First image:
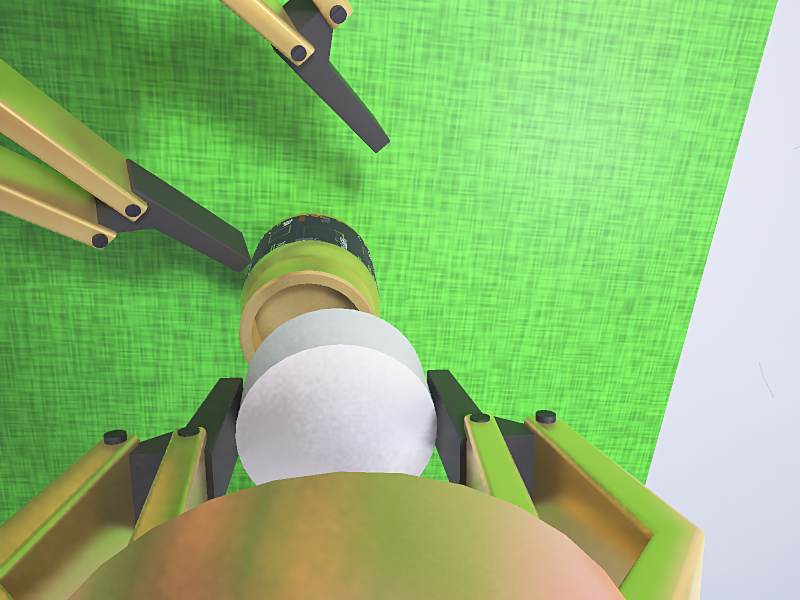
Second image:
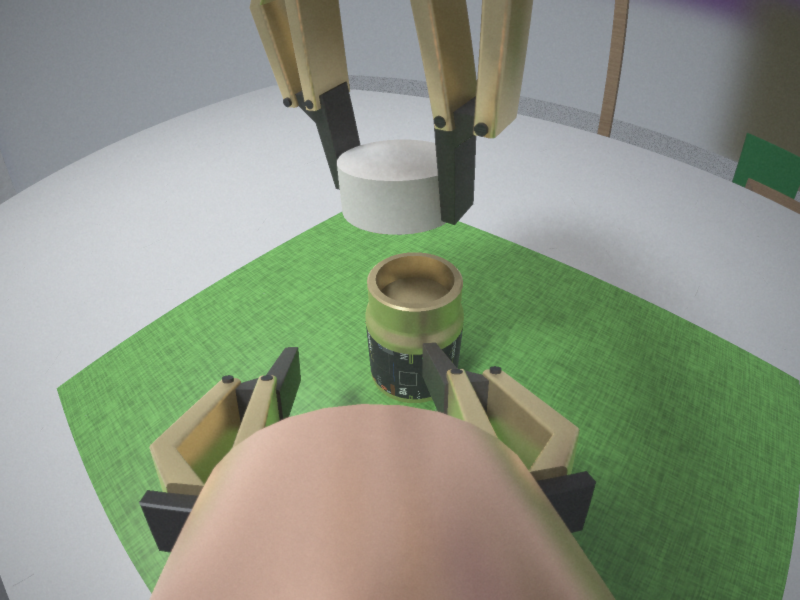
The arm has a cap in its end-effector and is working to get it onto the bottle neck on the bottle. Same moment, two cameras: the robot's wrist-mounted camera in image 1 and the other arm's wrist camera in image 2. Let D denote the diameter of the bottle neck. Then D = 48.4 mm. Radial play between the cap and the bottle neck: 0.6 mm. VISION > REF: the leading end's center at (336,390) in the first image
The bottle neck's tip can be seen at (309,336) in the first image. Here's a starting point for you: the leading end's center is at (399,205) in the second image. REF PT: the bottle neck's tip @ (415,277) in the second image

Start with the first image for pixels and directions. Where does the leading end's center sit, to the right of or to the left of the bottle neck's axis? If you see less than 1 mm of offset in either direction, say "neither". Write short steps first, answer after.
Leading end at (336,390), bottle neck at (309,336)
Gap along the axis ≈ 37.7 mm
Pushed straight on, it lands at (334,336)
Its miss has a component of 25.3 px to the right
Scale that way ≈ 2.87 px/mm
Offset = 25.3 / 2.87 = 8.8 mm
So: right
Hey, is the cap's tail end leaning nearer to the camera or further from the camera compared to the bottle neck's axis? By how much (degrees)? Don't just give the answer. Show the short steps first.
If it were straight, the cap would be seen about 30° from end-on
It's seen about 30° from end-on
Its tail end leans 30 - 30 = 0°
So: 0 degrees
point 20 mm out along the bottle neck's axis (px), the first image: (307,363)
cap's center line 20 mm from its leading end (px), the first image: (337,427)
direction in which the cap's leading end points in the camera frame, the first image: [-0.12, -0.37, 0.92]
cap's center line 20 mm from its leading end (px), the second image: (398,165)
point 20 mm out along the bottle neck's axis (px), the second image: (415,244)
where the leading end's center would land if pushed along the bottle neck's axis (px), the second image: (401,271)
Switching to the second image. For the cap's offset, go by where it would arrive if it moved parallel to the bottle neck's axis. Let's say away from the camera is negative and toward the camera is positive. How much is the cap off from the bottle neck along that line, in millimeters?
-5.2 mm
